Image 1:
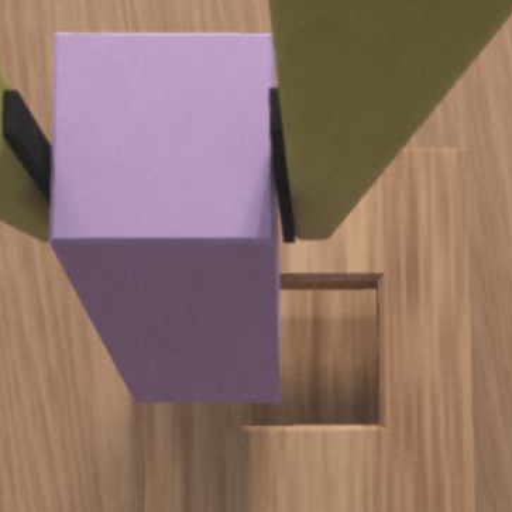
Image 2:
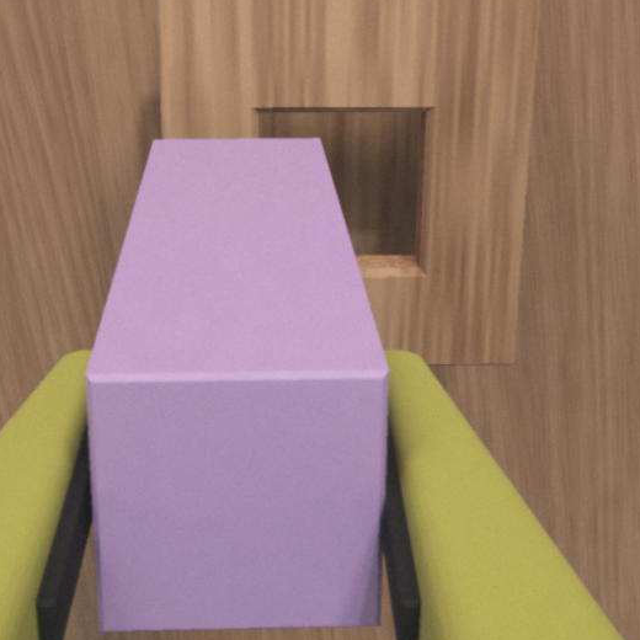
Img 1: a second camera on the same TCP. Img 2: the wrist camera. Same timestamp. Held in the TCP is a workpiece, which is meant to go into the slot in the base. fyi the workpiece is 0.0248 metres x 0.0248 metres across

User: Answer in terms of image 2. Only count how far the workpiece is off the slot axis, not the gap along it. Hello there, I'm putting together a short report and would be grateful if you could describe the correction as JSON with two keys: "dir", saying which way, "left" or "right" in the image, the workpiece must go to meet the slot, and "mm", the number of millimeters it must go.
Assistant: {"dir": "right", "mm": 16.6}

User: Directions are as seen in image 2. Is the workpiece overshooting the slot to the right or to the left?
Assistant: left

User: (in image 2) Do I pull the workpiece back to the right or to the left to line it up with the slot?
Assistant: right

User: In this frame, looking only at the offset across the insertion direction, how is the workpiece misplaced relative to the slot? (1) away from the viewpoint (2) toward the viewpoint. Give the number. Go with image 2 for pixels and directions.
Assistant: 2

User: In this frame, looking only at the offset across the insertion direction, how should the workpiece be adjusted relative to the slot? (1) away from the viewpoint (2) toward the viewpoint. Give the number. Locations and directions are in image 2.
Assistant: 1

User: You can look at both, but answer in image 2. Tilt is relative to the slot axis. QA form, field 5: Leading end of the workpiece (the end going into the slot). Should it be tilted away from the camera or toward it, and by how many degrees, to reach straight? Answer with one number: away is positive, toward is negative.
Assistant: -2°
